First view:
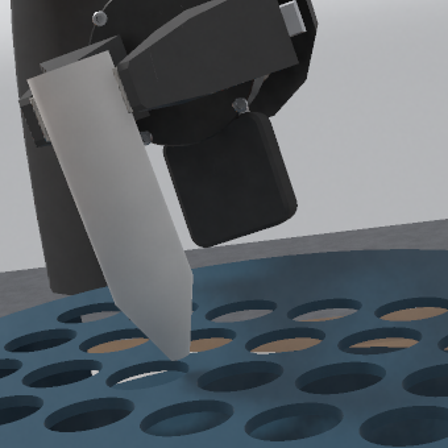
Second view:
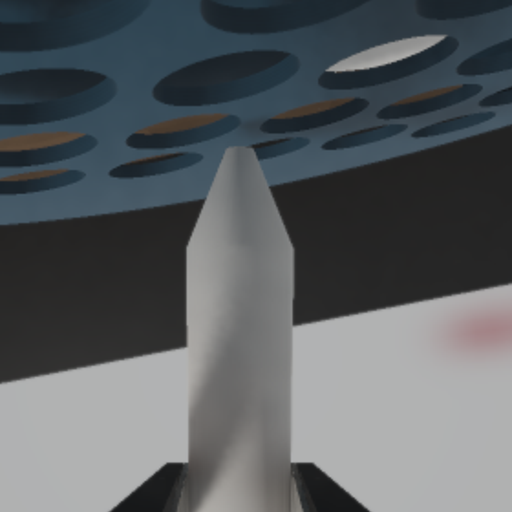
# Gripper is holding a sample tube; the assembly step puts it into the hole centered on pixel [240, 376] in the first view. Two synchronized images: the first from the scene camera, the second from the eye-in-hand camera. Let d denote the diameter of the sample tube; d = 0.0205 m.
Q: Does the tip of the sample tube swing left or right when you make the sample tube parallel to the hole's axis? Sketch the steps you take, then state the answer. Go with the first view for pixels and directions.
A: Tip at (180, 356)
50 mm back along its center line: (108, 169)
If it were straight, that would be at (146, 160)
The difference has a component of 39.5 px left
At about 4.15 px/mm, that's 39.5 / 4.15 = 9.5 mm
Its rear end leans asin(9.5 / 50) = 11° that way, so its tip points right
Answer: left
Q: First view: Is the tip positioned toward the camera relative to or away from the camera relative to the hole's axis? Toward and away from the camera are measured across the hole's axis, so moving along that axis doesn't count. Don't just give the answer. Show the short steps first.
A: The first view: tip at (180, 356), hole at (240, 376)
The second view: tip at (239, 149), hole at (313, 116)
Let g be the gap along the axis, d the offset away from the first view's camera, and s the offset to the right in the first view
s ≈ -13.8 mm
In the first view it looks 7.2 mm out along the axis: 0.95 g + 0.31 d + 0.01 s = 7.2
In the second view it looks 2.5 mm out along the axis: 0.98 g - 0.21 d - 0.01 s = 2.5
Solving: g = 4.5 mm, d = 9.8 mm
Answer: away
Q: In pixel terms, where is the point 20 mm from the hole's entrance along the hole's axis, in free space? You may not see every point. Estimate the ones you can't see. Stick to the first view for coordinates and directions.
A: (227, 297)
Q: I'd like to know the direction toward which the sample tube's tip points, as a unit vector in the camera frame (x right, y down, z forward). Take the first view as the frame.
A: [0.33, 0.92, 0.20]
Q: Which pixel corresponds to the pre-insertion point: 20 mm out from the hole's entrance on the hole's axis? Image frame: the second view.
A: (331, 219)
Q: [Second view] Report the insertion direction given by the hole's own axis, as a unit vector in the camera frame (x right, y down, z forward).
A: [-0.19, -0.97, -0.13]
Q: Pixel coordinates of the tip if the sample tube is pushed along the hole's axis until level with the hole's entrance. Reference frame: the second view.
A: (235, 124)
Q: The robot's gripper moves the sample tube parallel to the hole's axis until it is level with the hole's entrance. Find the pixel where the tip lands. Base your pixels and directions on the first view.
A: (183, 373)
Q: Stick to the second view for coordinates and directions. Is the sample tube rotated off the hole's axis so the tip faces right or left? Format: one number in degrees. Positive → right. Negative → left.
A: 11
